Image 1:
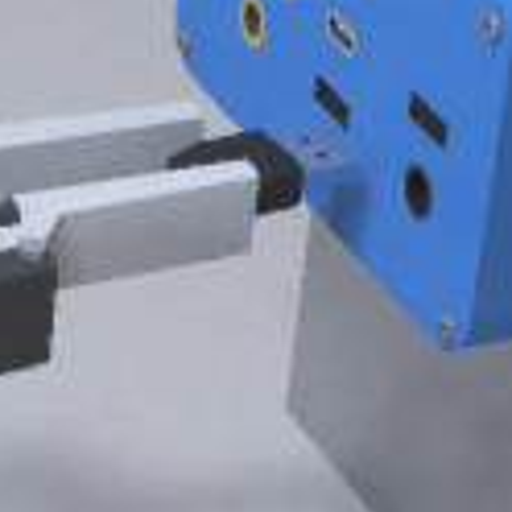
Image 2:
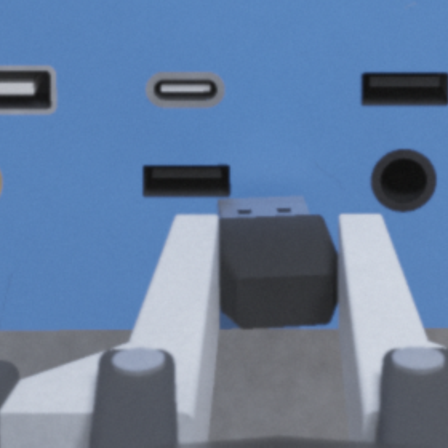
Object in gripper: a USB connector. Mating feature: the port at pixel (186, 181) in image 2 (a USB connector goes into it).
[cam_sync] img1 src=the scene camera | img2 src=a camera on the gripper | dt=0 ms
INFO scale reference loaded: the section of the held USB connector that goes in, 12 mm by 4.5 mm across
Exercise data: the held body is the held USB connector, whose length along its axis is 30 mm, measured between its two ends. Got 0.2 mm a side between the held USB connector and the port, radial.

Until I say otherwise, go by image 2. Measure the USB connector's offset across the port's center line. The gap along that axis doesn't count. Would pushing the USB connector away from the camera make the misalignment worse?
Yes
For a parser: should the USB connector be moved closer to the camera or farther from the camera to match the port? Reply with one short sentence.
It should be moved closer to the camera.
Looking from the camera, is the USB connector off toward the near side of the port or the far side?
Far side
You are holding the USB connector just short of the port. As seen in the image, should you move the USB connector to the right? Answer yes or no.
No
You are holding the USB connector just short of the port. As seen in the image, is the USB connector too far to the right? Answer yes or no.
Yes
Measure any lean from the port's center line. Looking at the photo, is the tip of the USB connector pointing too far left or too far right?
It's pointing too far left.
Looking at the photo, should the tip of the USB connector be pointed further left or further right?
It should be pointed further right.
